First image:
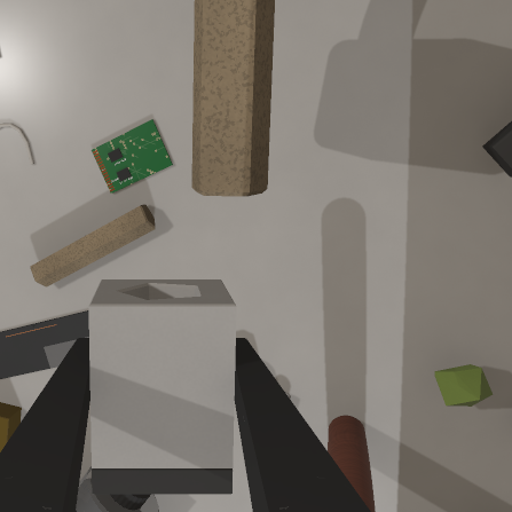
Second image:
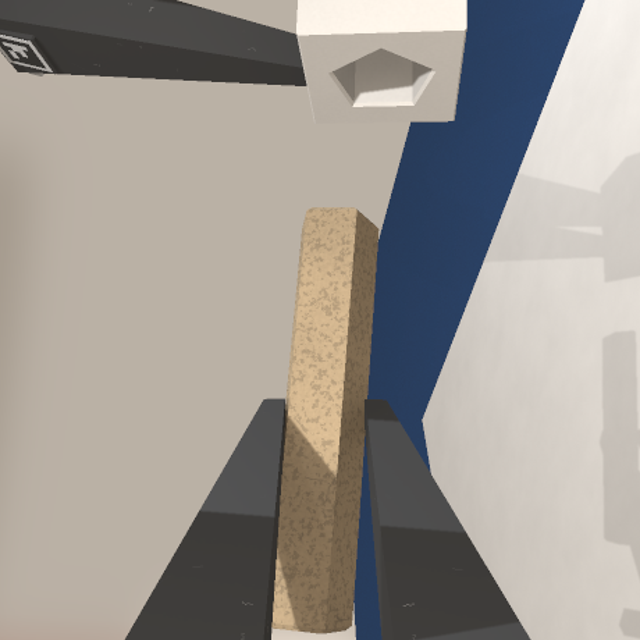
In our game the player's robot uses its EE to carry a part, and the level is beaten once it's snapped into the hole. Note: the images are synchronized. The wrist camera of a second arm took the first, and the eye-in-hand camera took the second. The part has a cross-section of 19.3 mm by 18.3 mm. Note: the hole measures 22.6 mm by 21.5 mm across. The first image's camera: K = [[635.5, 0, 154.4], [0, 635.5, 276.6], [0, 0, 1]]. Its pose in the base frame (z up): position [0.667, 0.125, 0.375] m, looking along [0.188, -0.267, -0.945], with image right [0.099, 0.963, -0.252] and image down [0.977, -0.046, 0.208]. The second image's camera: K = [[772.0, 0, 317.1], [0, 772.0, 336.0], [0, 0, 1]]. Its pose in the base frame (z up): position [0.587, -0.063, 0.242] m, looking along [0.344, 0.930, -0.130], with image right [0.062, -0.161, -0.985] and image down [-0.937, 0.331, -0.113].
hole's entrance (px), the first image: x=161, y=290
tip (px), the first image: x=227, y=193
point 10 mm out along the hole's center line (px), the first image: x=161, y=254
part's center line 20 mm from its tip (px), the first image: x=230, y=111
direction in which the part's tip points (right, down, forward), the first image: [0.00, 0.98, 0.22]
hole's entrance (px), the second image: x=382, y=82
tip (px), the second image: x=338, y=219
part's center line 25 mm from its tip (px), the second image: x=330, y=318
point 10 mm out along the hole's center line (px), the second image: x=381, y=121
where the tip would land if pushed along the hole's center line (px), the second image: x=341, y=120
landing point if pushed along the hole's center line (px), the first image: x=225, y=298

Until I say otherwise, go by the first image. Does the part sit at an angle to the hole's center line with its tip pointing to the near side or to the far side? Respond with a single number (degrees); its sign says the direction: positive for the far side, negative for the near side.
+2.6

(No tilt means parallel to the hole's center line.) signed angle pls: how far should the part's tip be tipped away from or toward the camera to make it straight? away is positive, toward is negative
-2.6°

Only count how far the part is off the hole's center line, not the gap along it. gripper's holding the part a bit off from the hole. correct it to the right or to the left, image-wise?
to the left

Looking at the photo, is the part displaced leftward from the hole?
No

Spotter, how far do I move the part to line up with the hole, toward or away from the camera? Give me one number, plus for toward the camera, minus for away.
-9.6 mm

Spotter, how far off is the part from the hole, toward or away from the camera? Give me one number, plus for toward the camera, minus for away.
+9.6 mm

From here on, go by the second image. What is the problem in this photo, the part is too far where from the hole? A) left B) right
A

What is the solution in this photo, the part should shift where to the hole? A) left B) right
B
